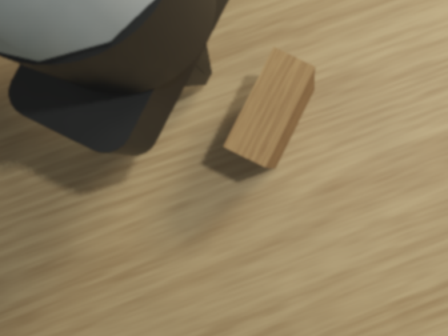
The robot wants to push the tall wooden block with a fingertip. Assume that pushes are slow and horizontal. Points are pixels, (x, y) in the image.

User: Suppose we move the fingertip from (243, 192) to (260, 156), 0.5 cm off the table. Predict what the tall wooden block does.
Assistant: It slides along with almost no turn.

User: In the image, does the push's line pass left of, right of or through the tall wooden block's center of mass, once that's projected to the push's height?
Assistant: Through it

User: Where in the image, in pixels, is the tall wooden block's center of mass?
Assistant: (274, 114)
